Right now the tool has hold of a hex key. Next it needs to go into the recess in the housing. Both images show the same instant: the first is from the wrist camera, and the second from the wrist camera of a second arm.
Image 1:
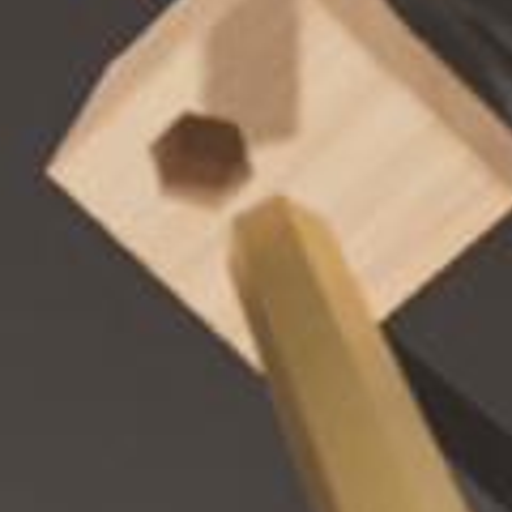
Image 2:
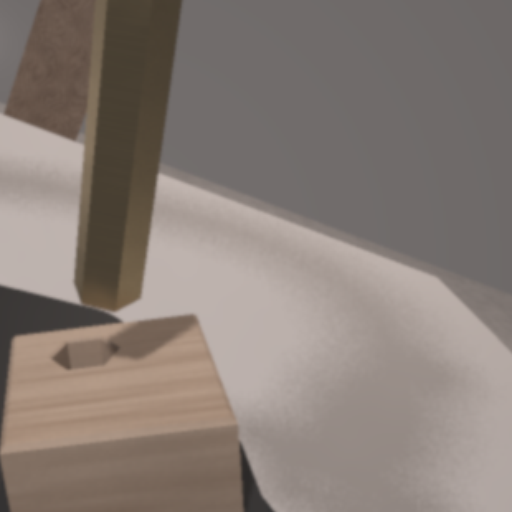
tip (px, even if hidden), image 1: [274, 240]
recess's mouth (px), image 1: [200, 161]

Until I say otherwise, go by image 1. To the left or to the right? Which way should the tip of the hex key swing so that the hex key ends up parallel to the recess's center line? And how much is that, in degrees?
right, 16°
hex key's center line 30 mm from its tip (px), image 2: [129, 77]
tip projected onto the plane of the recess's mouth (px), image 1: [290, 186]
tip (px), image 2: [106, 293]
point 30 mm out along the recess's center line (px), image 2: [56, 152]
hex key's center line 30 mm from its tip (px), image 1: [349, 419]
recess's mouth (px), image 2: [84, 352]

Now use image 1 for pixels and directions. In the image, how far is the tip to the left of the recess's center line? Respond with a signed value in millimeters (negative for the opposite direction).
-8.3
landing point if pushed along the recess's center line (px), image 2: [116, 372]
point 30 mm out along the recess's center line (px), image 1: [139, 306]
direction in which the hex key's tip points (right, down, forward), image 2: [-0.07, 0.82, 0.57]

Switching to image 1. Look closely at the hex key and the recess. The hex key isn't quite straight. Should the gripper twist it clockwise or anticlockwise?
anticlockwise
